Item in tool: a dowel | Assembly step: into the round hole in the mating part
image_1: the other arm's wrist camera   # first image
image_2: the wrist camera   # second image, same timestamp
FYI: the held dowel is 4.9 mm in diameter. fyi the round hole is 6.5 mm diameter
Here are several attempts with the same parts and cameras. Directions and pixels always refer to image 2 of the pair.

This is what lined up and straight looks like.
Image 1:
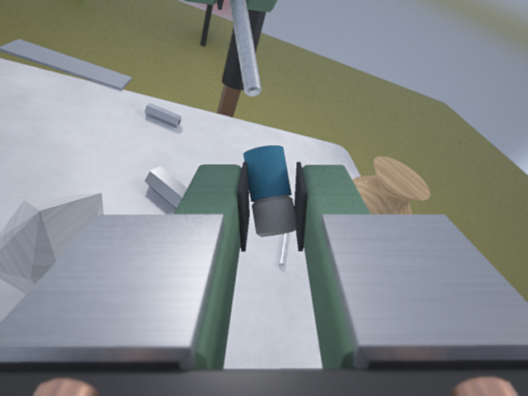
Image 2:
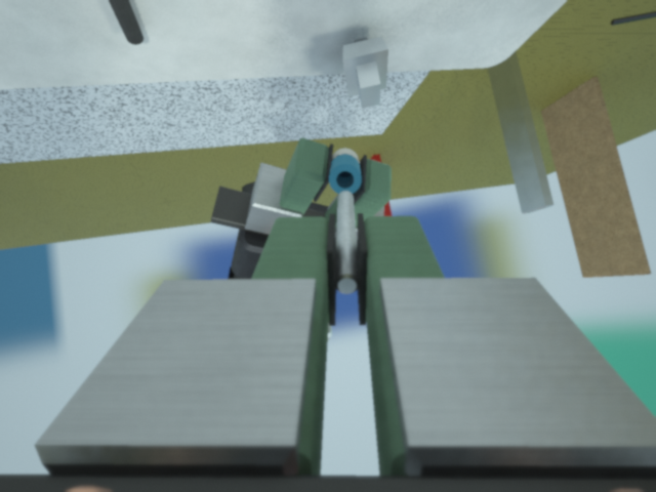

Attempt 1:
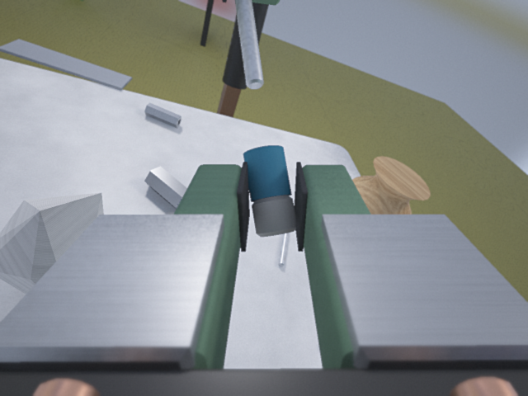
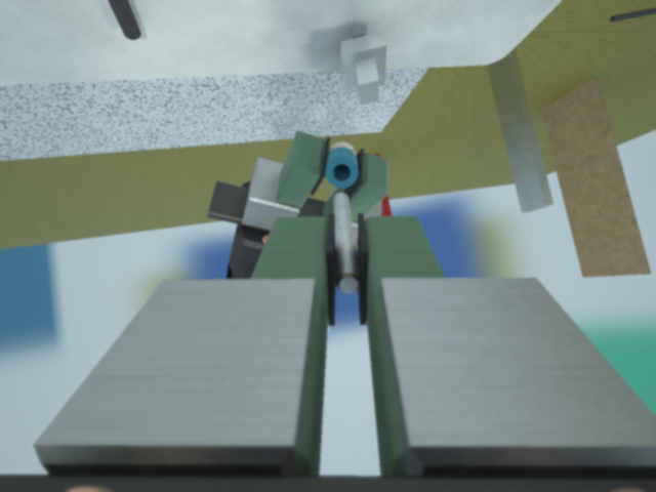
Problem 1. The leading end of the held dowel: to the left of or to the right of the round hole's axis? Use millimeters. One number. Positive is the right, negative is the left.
-0.2
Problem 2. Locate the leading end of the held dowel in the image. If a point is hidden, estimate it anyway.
[340, 199]
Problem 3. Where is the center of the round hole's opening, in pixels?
[341, 172]
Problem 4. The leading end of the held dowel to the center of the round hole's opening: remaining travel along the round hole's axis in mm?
18.2 mm

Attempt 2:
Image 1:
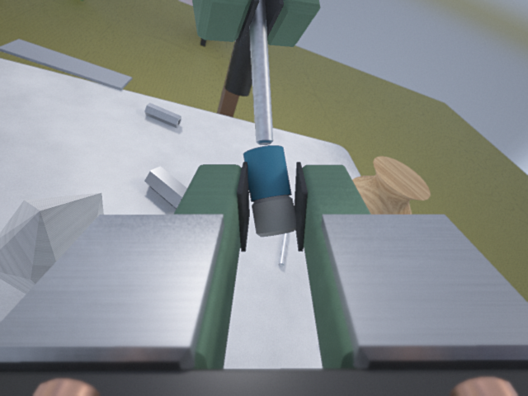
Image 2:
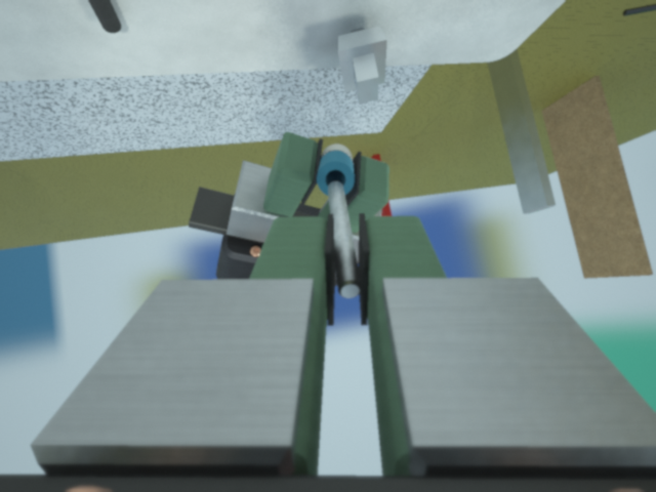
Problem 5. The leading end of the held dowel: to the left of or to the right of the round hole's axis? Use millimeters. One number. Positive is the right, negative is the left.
0.1
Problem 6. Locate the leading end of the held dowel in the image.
[335, 187]
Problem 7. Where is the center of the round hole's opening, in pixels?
[335, 179]
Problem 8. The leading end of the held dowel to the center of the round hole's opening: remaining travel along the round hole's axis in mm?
1.6 mm
